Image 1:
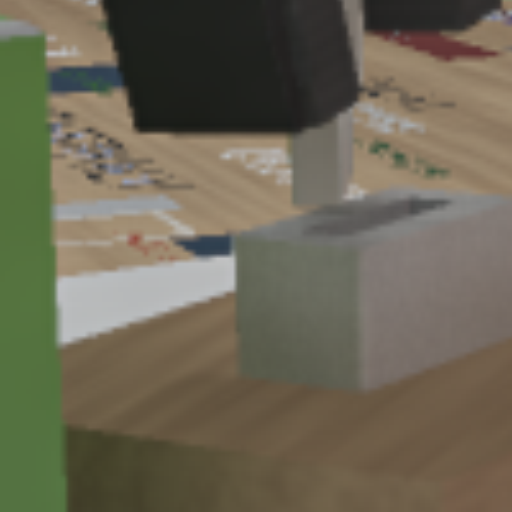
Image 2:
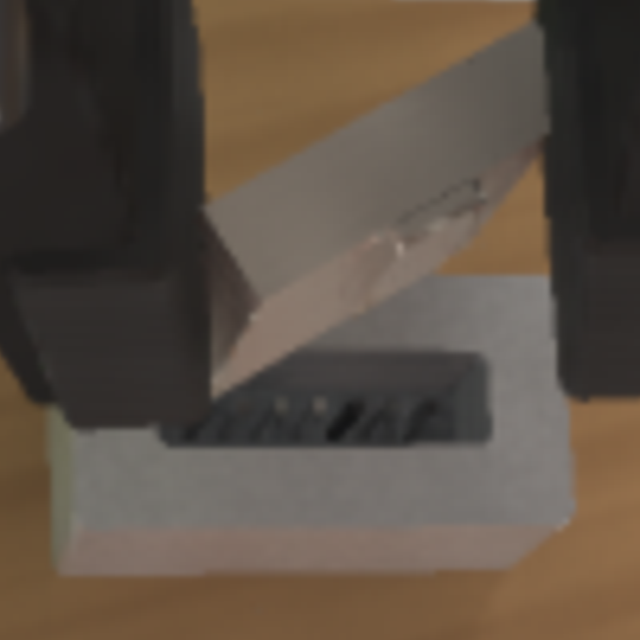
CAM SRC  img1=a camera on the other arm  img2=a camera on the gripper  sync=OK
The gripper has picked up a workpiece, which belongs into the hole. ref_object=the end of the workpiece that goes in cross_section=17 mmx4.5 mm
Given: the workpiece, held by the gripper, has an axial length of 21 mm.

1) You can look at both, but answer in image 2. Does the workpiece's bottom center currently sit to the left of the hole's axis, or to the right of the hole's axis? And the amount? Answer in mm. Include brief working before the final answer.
Bottom at (316, 287), hole at (325, 398)
Gap along the axis ≈ 2.0 mm
Pushed straight in, it lands at (310, 297)
Its miss has a component of 17.5 px left
Scale that way ≈ 18.88 px/mm
Offset = 17.5 / 18.88 = 0.9 mm
=> left, 0.9 mm

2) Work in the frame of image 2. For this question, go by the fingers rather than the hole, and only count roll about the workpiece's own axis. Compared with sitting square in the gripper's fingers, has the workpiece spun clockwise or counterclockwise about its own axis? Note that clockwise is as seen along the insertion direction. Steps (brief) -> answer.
Across its bottom, its midline runs from (293, 251) to (340, 323)
Square in the fingers, that would run from (314, 245) to (318, 329)
So it's rolled about 31° counterclockwise
=> counterclockwise

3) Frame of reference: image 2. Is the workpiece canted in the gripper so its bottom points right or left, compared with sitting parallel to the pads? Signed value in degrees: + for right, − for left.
-12

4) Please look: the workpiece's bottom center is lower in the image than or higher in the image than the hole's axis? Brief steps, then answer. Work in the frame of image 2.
Bottom at (316, 287), hole at (325, 398)
Gap along the axis ≈ 2.0 mm
Pushed straight in, it lands at (310, 297)
Its miss has a component of 99.1 px toward the top of the picture
Scale that way ≈ 18.49 px/mm
Offset = 99.1 / 18.49 = 5.4 mm
=> higher

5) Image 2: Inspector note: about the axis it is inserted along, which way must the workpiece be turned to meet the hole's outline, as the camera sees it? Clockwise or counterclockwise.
clockwise

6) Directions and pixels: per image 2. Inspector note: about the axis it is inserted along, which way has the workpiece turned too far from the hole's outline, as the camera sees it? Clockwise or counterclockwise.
counterclockwise
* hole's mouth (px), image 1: (379, 216)
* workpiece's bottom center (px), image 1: (323, 190)
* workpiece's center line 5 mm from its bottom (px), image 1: (321, 134)
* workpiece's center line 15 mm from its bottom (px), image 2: (374, 199)
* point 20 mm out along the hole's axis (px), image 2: (405, 291)
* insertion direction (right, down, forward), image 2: [-0.23, 0.33, 0.91]
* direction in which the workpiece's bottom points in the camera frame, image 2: [-0.23, 0.33, 0.91]
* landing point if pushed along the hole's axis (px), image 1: (324, 212)

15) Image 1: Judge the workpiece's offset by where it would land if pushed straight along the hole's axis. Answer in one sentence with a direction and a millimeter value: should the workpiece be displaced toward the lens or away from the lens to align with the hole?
It should be displaced 2.5 mm toward the lens.

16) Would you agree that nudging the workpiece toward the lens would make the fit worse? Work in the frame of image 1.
No
